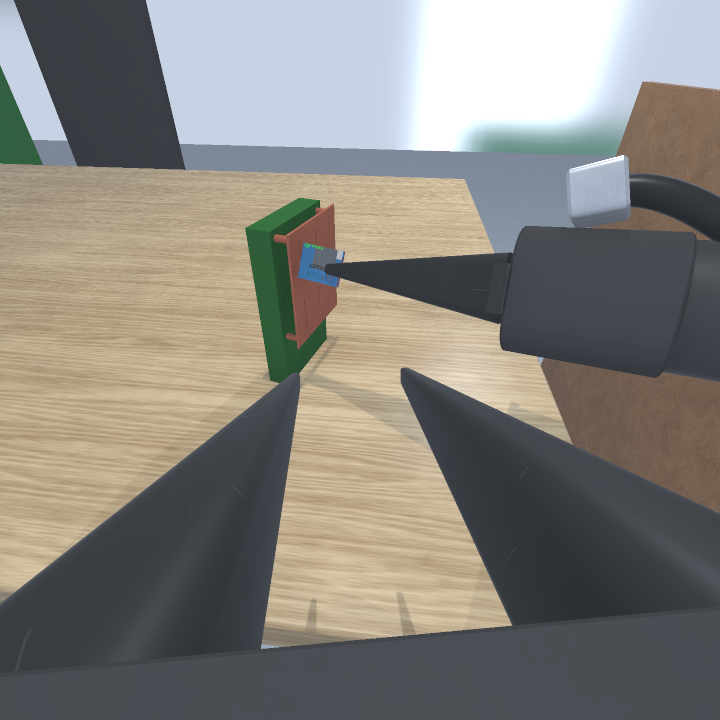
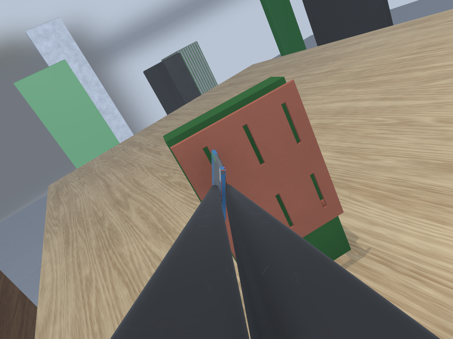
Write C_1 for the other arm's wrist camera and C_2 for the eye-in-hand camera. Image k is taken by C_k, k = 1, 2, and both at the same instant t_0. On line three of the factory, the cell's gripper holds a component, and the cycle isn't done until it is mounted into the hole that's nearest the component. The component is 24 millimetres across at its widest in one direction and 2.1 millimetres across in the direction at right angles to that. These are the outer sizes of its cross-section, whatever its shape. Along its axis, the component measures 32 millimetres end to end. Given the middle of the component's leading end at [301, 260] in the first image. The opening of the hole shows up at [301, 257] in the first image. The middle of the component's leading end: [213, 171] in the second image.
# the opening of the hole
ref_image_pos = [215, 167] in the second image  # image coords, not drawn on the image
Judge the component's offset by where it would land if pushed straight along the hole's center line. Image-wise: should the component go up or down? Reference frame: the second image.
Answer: Up
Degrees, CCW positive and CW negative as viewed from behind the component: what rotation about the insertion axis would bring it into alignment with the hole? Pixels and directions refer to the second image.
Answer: 25°
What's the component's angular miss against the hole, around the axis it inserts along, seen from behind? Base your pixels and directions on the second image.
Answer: 25 degrees clockwise
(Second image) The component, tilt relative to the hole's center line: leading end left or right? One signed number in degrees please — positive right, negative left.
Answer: 6
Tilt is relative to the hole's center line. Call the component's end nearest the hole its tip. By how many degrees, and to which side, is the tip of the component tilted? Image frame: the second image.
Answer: 6° to the right
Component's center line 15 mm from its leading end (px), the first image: [319, 264]
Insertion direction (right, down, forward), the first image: [-0.93, -0.22, 0.29]
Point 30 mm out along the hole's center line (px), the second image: [231, 186]
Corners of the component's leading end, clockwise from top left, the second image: [211, 149], [215, 149], [216, 192], [212, 192]
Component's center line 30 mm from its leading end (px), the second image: [222, 194]
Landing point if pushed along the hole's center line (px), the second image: [213, 171]
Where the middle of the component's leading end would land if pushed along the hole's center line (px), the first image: [300, 260]
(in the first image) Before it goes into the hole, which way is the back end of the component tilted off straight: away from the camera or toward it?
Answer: The back end is tilted 6° toward the camera.
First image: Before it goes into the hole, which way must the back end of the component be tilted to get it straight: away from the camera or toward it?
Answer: The back end must be tilted 6° away from the camera.
